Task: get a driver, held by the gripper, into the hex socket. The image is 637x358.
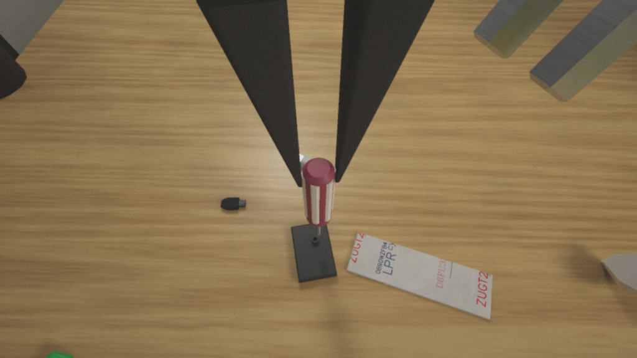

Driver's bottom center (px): (318, 234)
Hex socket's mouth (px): (315, 239)
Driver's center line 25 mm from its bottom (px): (318, 222)
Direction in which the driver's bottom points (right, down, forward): [0.00, 0.52, 0.85]
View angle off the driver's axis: 22°
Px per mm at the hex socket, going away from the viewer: 1.0
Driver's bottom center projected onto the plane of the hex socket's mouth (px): (318, 242)
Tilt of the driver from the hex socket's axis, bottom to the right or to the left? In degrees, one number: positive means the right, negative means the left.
0
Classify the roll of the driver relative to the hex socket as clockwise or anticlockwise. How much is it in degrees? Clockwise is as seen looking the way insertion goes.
Unclear from this view: probably between 64° clockwise and 8° anticlockwise. A closer look or another angle would help.
